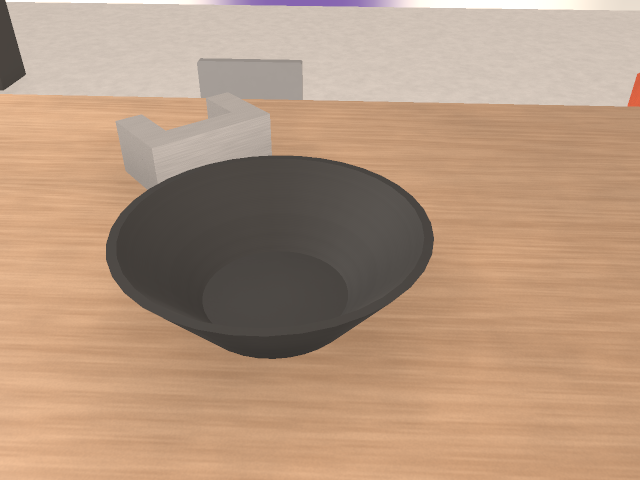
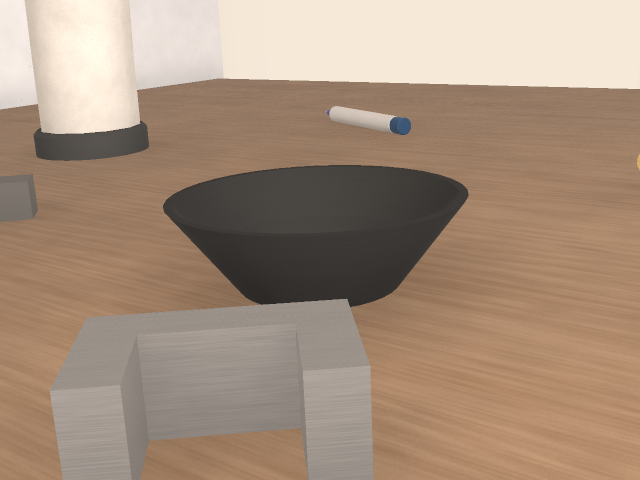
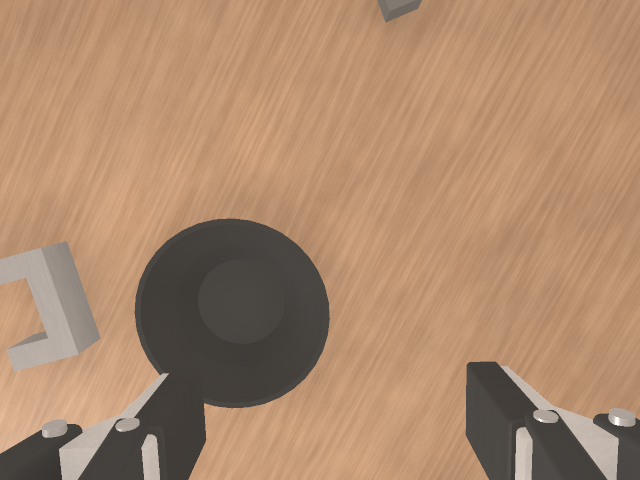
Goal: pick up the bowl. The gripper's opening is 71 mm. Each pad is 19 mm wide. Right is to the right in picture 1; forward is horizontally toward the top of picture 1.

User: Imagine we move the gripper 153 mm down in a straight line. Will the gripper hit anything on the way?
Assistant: No
